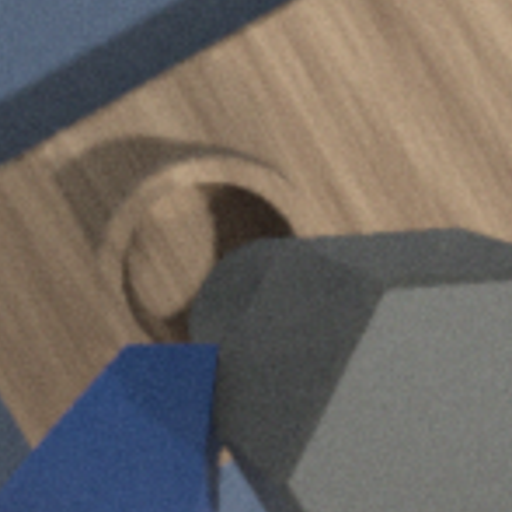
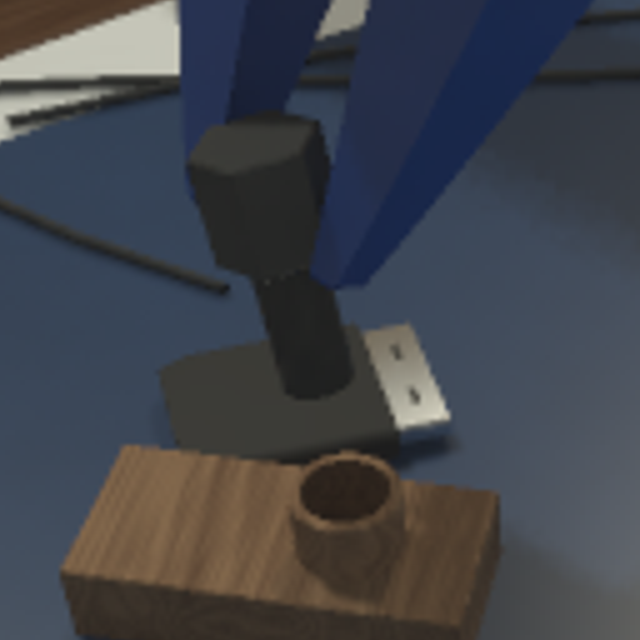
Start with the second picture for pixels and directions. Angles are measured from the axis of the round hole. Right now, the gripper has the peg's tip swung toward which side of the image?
Right
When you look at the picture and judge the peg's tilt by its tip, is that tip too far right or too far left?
The tip is too far right.
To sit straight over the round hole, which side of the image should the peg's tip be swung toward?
Left
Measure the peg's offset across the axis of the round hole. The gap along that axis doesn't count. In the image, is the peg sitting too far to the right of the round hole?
No
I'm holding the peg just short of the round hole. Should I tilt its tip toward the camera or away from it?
Away from the camera.
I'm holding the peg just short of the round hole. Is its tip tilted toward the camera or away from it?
Toward the camera.
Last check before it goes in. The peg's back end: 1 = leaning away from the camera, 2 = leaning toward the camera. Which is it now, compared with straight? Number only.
1
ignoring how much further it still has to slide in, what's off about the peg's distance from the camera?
it's too far
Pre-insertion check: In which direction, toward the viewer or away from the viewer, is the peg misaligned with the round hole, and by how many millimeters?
Away from the viewer, 3.2 mm
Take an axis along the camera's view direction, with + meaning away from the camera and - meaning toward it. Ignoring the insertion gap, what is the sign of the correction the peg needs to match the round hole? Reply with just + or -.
-
